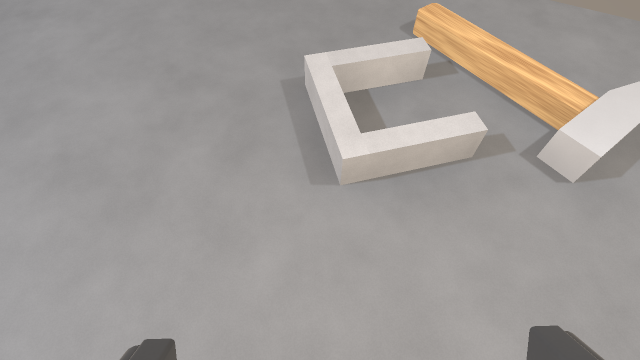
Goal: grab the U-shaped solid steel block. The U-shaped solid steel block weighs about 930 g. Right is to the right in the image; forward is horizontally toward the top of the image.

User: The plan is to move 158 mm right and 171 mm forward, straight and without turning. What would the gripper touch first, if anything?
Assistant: Nothing

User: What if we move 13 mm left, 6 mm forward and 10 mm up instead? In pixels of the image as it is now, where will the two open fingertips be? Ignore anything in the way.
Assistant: (117, 327) and (488, 315)

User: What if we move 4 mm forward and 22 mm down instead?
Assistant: (203, 357) and (489, 347)

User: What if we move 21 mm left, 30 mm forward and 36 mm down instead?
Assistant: (172, 287) and (404, 280)

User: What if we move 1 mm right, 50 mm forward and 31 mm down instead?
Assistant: (233, 235) and (452, 229)
